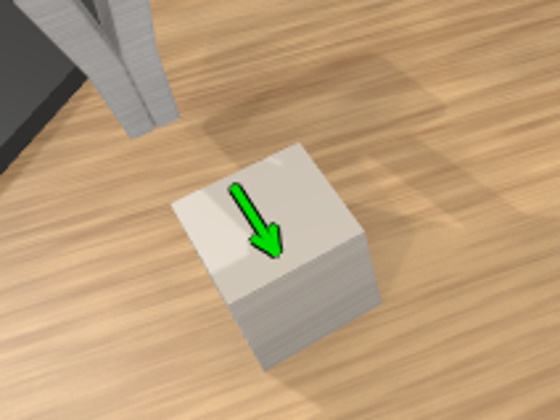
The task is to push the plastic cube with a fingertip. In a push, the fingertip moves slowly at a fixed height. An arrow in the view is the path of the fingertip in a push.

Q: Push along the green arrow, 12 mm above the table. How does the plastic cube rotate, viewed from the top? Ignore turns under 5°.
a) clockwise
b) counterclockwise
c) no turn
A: c
